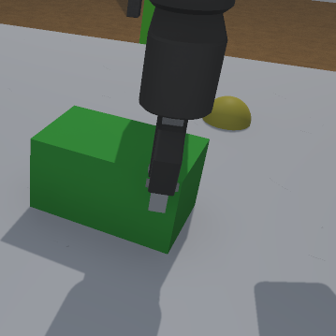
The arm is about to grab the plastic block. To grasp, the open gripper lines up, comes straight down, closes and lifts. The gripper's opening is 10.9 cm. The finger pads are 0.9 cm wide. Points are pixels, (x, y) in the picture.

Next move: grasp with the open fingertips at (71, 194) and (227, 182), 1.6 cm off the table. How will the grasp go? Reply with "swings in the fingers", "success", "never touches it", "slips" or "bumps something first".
bumps something first
